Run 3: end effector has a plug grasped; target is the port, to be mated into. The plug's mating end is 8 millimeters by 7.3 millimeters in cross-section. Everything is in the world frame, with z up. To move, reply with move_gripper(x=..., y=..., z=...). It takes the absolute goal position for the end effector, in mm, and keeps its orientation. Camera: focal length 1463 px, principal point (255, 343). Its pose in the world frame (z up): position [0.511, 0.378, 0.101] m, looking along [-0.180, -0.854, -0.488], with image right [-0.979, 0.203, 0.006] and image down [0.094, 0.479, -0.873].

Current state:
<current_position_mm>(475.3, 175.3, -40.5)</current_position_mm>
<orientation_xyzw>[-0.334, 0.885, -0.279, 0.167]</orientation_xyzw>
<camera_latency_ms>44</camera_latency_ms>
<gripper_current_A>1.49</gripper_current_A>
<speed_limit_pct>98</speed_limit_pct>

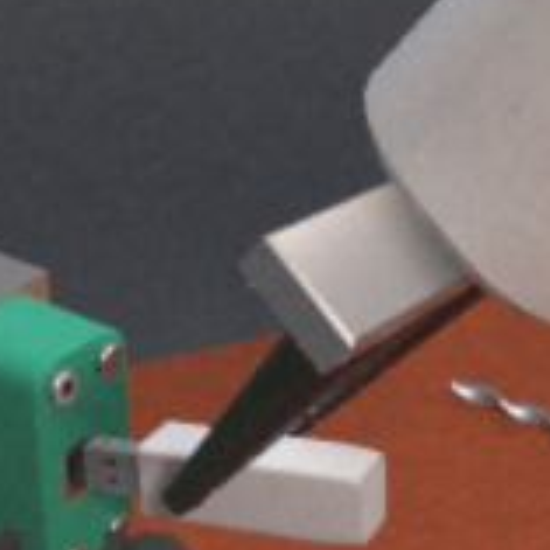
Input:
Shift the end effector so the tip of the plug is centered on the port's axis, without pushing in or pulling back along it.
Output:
move_gripper(x=476.6, y=176.5, z=-41.7)
